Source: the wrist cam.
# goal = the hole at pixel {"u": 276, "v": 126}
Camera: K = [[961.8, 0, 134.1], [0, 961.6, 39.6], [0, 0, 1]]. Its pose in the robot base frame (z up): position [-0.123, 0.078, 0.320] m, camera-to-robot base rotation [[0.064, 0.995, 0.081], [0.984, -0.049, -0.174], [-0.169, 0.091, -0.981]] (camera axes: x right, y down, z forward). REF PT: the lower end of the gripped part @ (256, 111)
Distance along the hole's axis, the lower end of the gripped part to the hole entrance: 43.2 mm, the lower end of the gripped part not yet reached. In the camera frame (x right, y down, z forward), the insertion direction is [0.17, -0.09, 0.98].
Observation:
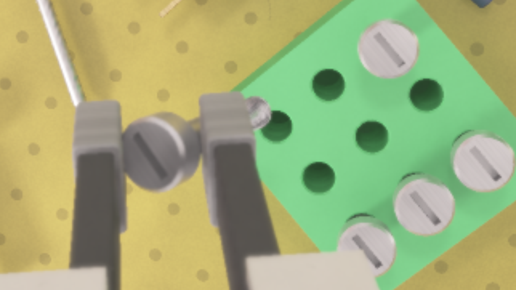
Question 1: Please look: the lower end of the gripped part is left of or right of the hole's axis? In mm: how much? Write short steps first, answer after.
Tip at (256, 111), hole at (276, 126)
Gap along the axis ≈ 43.2 mm
Pushed straight in, it lands at (263, 86)
Its miss has a component of 13.3 px left
Scale that way ≈ 3.55 px/mm
Offset = 13.3 / 3.55 = 3.7 mm
=> 3.7 mm left
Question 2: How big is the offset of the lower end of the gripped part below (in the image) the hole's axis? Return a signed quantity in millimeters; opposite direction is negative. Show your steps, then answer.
Tip at (256, 111), hole at (276, 126)
Gap along the axis ≈ 43.2 mm
Pushed straight in, it lands at (263, 86)
Its miss has a component of 39.4 px up in the image
Scale that way ≈ 3.48 px/mm
Offset = 39.4 / 3.48 = 11.3 mm
=> -11.3
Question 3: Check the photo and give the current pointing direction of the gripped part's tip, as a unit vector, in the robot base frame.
[-0.01, 0.37, -0.93]
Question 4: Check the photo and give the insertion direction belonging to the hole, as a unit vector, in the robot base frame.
[0.00, 0.00, -1.00]
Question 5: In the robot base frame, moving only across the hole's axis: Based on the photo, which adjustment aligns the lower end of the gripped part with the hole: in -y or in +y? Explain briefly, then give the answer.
Move right ≈ 3.7 mm, along [0.06, 1.00, 0.00]
Move down in the image ≈ 11.3 mm, along [1.00, -0.06, 0.00]
y: 3.7 × 1.0 + 11.3 × -0.06 = 3.0 mm
=> +y
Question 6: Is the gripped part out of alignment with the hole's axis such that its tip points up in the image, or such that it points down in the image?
up
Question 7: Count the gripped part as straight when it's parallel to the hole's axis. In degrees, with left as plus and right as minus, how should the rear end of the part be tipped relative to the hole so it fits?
-22°
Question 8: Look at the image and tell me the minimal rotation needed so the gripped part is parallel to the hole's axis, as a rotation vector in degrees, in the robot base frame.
[-22, 0, 0]
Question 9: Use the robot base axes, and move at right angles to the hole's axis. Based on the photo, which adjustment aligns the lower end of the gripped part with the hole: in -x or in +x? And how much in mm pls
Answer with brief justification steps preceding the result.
Move right ≈ 3.7 mm, along [0.06, 1.00, 0.00]
Move down in the image ≈ 11.3 mm, along [1.00, -0.06, 0.00]
x: 3.7 × 0.06 + 11.3 × 1.0 = 11.5 mm
=> 11.5 mm +x
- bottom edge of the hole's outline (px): (276, 142)
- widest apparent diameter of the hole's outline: 32 px
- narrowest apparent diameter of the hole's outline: 31 px
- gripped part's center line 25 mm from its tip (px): (209, 131)
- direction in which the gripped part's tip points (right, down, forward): [0.52, -0.11, 0.85]
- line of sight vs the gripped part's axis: 26°
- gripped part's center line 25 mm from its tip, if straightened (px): (251, 130)
